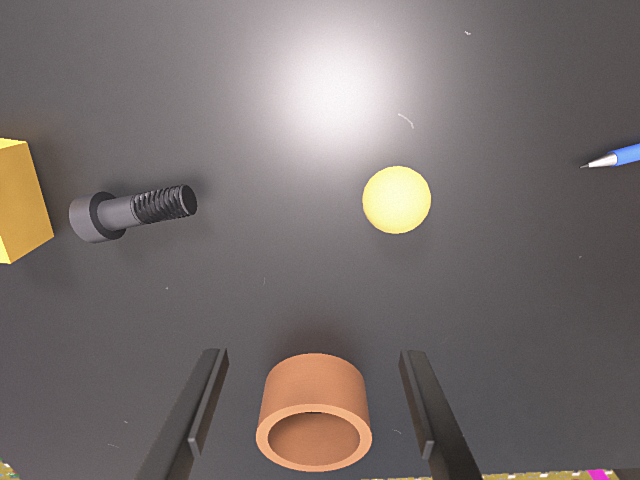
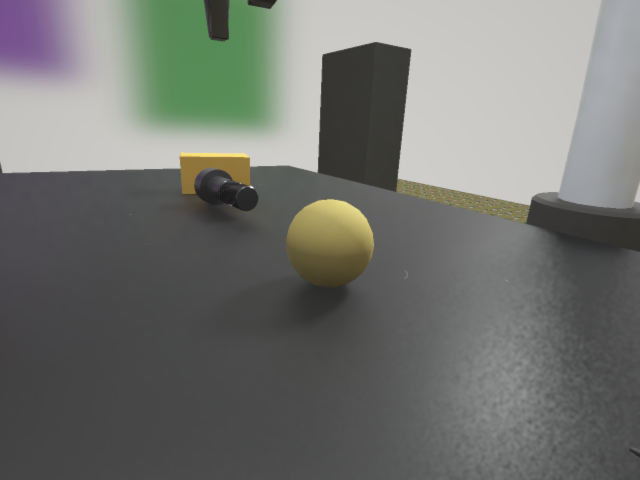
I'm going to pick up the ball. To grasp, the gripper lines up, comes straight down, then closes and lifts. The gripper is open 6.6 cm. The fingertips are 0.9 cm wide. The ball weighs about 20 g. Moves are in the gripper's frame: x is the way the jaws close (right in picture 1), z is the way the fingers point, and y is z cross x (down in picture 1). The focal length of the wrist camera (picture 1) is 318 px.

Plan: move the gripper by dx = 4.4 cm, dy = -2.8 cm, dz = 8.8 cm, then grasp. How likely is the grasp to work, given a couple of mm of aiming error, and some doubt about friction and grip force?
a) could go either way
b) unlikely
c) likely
a

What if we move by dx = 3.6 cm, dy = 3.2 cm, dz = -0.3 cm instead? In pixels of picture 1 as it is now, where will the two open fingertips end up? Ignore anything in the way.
(321, 414) and (477, 416)

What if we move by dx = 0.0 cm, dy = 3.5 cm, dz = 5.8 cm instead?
(261, 320) and (371, 320)
